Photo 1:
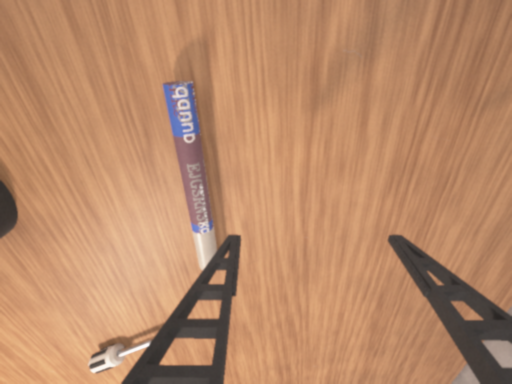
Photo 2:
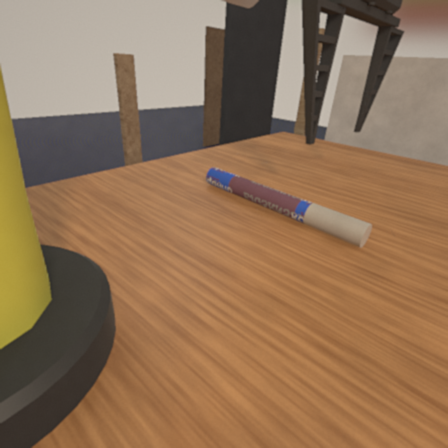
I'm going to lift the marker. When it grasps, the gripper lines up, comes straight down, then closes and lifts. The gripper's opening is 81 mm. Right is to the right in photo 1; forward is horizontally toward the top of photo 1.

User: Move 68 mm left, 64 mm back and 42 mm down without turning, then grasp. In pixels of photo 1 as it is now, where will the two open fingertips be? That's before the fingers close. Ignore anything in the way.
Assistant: (165, 260) and (261, 260)

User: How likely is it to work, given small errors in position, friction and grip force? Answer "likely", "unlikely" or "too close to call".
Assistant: likely

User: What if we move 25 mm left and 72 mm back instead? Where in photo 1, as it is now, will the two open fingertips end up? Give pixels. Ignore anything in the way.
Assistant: (208, 314) and (322, 314)

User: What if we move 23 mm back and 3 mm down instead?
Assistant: (242, 263) and (375, 263)
